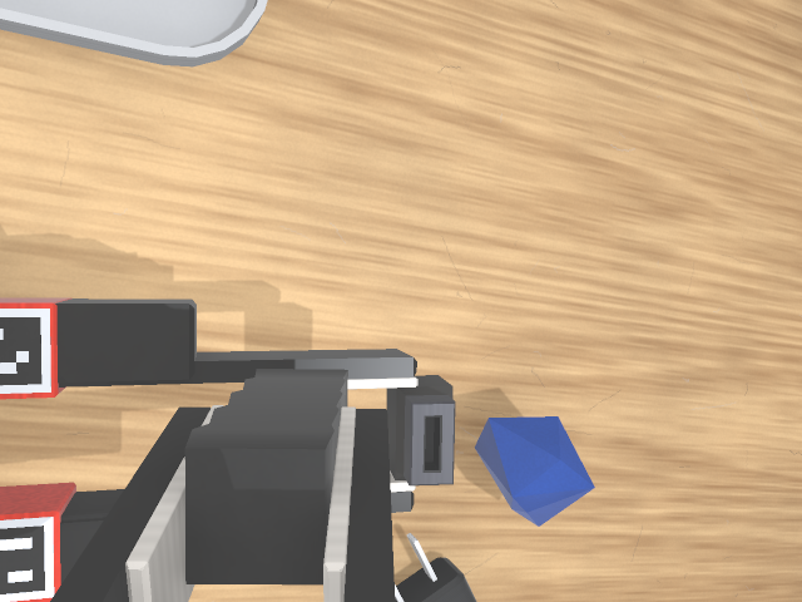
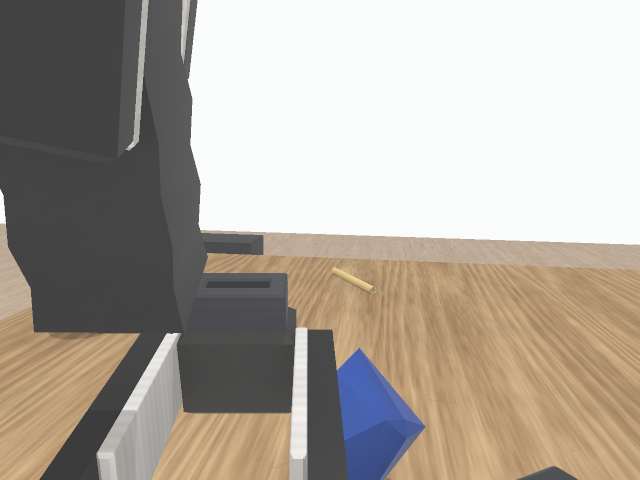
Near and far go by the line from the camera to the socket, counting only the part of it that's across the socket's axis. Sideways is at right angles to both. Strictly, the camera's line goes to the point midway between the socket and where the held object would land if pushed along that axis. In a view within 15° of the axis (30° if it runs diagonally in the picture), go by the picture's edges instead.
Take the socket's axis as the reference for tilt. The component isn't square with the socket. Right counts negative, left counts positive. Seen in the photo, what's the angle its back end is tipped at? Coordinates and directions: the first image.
7°
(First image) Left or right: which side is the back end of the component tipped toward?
Left
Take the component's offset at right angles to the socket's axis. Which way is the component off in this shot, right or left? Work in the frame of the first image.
It's off to the left.
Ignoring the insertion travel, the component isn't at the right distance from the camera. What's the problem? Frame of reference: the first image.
It's too close to the camera.
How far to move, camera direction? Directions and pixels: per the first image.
20 mm away from the camera.
